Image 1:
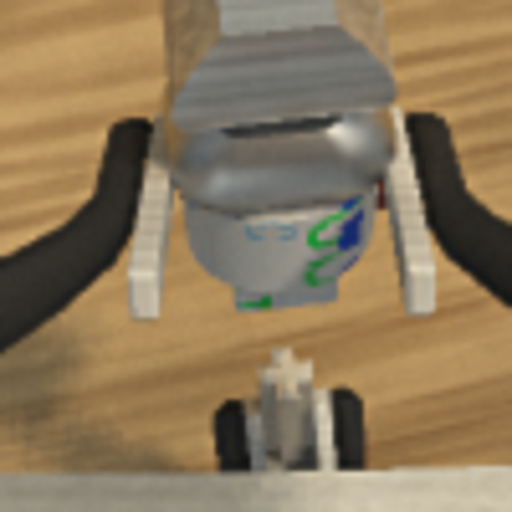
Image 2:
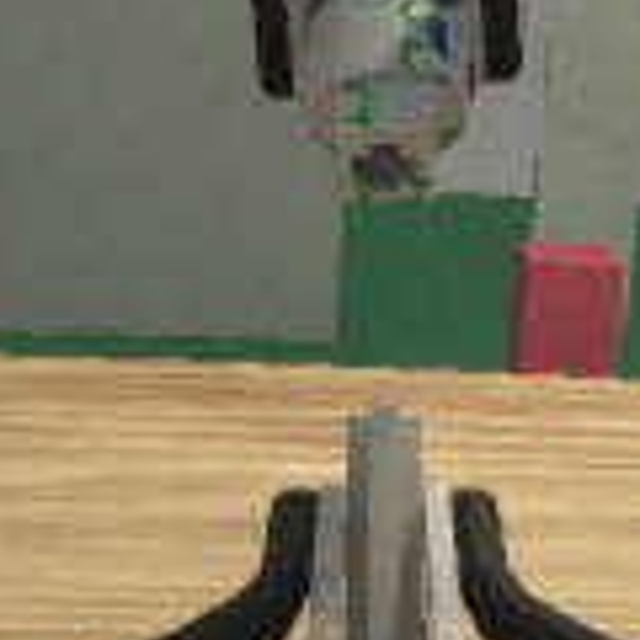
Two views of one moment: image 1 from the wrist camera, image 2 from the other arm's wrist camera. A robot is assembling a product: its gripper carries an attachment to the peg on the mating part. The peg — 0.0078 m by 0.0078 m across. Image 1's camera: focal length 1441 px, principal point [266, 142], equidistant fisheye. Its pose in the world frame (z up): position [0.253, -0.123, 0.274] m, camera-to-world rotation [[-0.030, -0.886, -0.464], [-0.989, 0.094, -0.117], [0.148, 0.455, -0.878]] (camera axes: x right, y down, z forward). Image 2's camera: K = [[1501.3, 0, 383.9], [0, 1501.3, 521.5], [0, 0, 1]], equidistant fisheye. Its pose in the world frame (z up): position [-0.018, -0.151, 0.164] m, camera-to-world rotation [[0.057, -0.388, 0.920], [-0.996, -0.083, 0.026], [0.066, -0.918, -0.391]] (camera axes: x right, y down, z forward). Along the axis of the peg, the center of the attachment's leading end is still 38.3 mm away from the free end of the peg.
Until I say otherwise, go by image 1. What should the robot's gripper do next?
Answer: It's lined up and straight, so push it straight on.
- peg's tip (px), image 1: [284, 370]
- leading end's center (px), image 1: [280, 261]
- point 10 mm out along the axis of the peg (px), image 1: [283, 346]
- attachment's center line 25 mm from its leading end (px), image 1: [278, 162]
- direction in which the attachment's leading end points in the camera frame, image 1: [0.02, 0.48, 0.88]
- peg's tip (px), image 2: [384, 417]
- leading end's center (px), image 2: [385, 168]
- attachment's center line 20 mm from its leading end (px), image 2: [386, 65]
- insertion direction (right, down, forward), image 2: [0.00, 0.84, -0.55]
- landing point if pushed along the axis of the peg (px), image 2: [385, 417]
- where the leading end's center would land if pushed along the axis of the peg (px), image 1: [285, 370]
